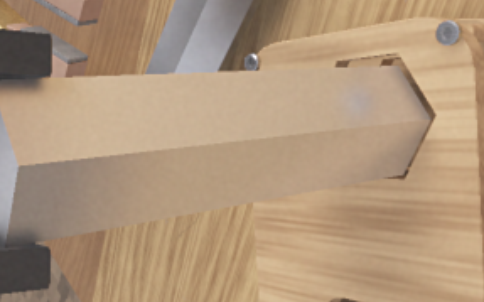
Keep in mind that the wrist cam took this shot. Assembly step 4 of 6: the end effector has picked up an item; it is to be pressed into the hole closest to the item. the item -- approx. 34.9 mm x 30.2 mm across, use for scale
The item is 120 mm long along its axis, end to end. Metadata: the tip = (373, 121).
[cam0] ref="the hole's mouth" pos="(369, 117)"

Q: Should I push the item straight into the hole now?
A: Yes. It's lined up and straight, so push it straight in.
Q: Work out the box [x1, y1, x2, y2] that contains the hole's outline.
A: [316, 53, 432, 179]
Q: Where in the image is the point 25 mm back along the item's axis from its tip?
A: (315, 127)
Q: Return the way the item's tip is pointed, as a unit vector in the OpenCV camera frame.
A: [0.84, -0.10, 0.54]
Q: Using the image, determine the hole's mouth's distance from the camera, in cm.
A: 20.5 cm
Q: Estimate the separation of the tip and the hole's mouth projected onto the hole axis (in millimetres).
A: 0.2 mm
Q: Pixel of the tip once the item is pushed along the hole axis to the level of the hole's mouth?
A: (373, 121)
